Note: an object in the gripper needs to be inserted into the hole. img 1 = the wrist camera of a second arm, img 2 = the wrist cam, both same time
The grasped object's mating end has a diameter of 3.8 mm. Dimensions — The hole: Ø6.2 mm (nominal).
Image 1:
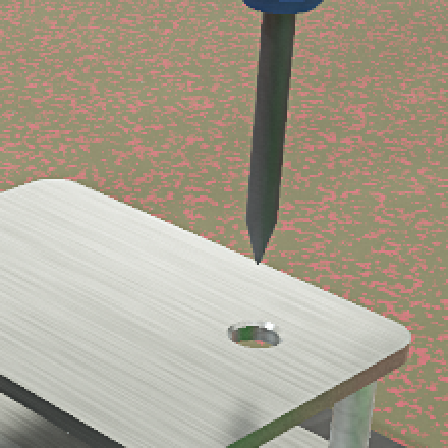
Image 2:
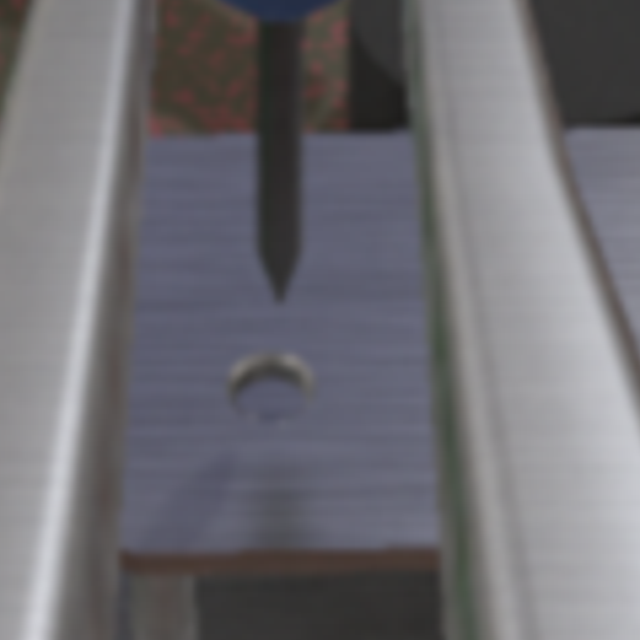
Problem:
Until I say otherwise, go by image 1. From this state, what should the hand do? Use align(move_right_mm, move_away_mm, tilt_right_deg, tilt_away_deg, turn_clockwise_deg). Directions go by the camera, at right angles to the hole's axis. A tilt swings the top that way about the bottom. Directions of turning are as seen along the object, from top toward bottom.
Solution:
align(0.5, -0.4, 0, 0, 0)
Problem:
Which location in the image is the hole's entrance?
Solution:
x=255, y=334
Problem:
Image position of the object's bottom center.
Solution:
x=257, y=263
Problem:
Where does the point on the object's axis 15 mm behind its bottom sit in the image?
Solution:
x=267, y=144
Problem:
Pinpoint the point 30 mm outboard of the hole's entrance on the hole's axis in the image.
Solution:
x=276, y=99
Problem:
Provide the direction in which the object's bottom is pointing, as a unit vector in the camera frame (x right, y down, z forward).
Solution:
[-0.02, 0.85, 0.53]
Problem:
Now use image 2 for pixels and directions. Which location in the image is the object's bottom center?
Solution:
x=279, y=300
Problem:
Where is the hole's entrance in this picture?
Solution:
x=271, y=386
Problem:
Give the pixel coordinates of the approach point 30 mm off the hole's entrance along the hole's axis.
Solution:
x=270, y=99
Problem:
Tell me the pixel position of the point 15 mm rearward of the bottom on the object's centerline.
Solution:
x=279, y=156
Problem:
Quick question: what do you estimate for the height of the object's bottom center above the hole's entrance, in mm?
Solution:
9.4
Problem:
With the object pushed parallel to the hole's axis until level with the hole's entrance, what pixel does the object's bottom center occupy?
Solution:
x=279, y=386
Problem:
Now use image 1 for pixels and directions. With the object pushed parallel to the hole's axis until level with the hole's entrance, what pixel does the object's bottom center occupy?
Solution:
x=251, y=332
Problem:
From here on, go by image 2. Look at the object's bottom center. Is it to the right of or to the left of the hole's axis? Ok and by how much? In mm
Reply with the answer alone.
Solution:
0.7 mm right
